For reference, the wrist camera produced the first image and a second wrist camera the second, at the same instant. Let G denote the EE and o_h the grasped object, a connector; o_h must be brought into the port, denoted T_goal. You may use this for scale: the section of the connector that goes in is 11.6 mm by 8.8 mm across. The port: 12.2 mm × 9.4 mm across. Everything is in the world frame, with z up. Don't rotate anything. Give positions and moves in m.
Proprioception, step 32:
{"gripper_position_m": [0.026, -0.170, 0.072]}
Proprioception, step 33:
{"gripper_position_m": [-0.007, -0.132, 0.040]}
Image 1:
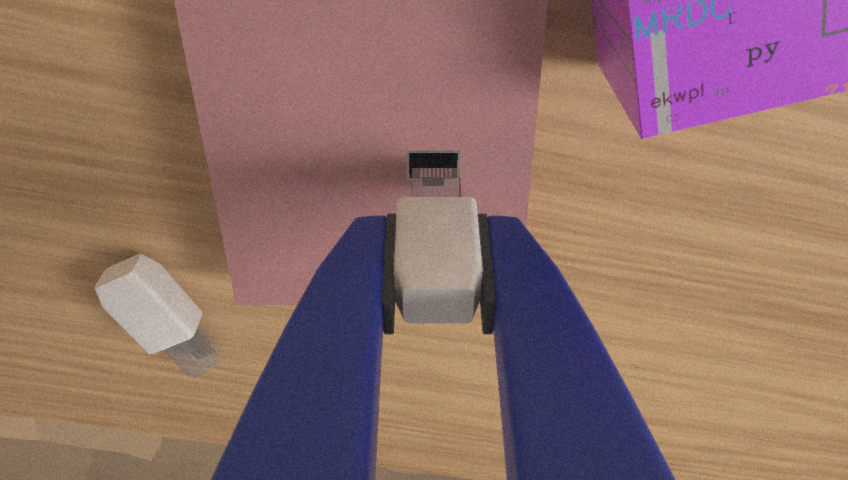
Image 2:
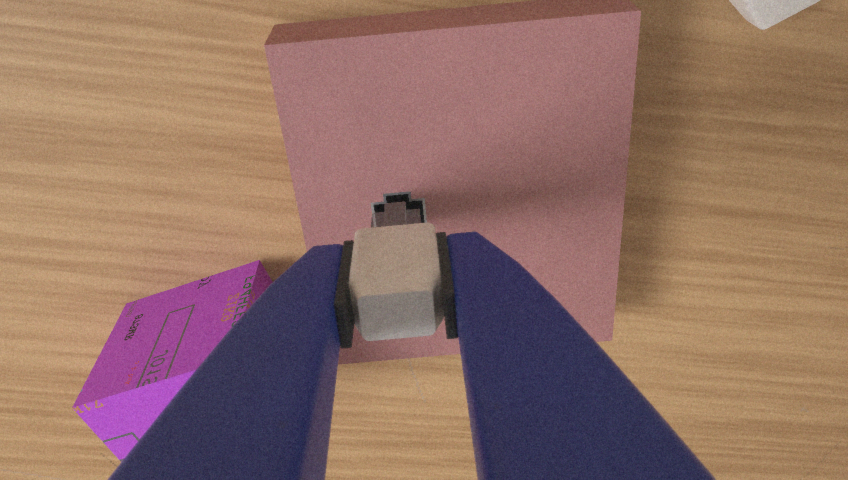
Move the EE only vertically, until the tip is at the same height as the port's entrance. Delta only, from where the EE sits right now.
[0.000, 0.000, -0.005]

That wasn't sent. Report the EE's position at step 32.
[0.026, -0.170, 0.072]

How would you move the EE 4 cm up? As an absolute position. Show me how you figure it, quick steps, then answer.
Now at [-0.007, -0.132, 0.040]
Move by [0.000, 0.000, 0.040]
x: -0.007 + 0.000 = -0.007
y: -0.132 + 0.000 = -0.132
z: 0.040 + 0.040 = 0.080
=> [-0.007, -0.132, 0.080]
